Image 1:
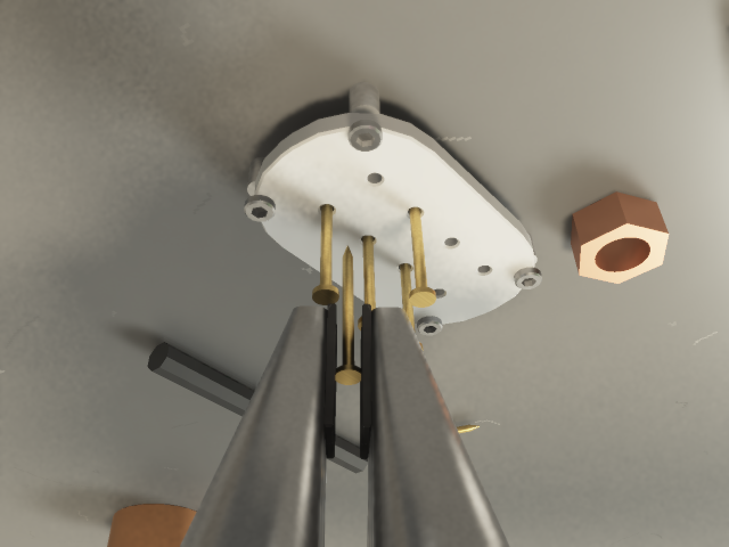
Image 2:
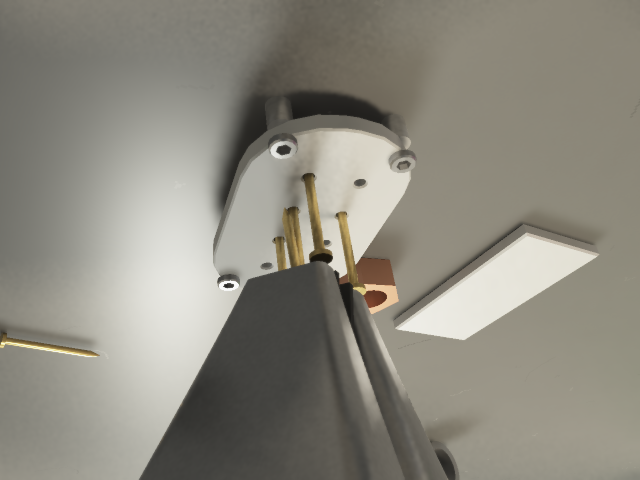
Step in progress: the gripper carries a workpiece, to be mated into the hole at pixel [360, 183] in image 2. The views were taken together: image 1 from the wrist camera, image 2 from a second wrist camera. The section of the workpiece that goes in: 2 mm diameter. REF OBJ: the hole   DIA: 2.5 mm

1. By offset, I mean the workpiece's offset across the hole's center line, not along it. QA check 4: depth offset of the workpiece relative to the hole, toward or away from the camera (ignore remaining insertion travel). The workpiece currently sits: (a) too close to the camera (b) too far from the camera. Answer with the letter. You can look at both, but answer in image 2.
b
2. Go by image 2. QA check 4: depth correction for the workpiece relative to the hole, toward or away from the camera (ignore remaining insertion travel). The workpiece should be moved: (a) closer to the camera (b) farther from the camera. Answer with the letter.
a
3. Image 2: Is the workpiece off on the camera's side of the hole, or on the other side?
the other side
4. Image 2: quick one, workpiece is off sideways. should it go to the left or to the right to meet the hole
to the right
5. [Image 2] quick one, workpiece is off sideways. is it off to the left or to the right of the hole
to the left
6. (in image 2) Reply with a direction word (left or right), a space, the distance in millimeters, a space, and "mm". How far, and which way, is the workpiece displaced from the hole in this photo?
left 16 mm
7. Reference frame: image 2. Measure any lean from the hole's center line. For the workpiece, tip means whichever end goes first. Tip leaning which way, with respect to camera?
Away from the camera.
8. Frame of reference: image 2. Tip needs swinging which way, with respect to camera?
Toward the camera.
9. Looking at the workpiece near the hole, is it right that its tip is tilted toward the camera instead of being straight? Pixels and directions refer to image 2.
No
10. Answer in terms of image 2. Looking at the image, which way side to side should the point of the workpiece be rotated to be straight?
Right
